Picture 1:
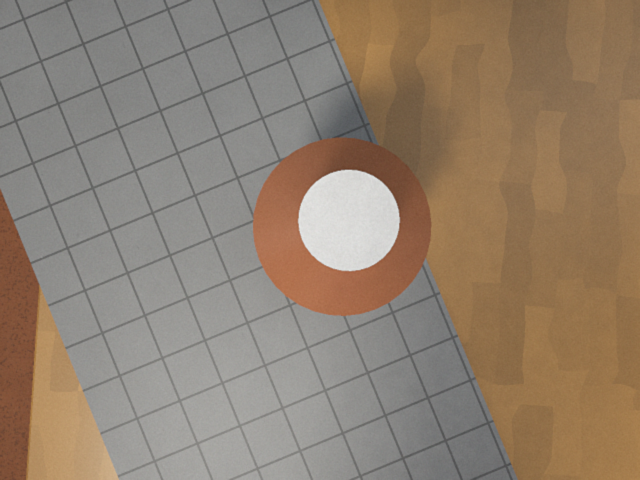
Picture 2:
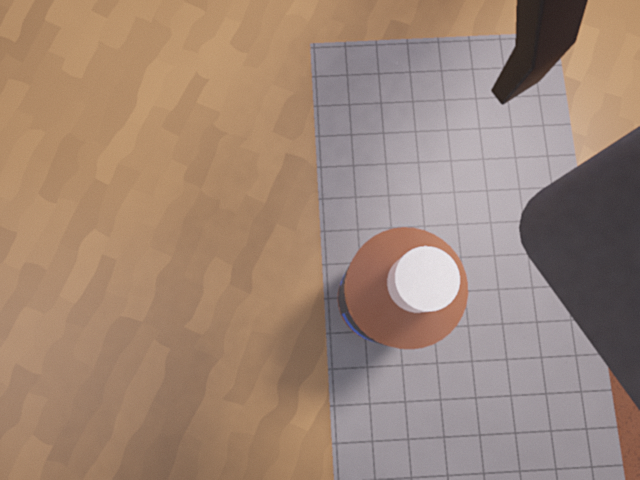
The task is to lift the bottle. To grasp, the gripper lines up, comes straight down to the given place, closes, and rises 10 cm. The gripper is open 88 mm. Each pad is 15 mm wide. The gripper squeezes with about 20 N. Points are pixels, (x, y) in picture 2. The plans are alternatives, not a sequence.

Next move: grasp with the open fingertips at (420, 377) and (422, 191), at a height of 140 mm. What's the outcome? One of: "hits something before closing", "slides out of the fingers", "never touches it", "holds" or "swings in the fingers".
holds

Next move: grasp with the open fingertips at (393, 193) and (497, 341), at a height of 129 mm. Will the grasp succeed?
No.

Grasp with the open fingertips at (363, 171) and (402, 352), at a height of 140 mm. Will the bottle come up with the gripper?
No
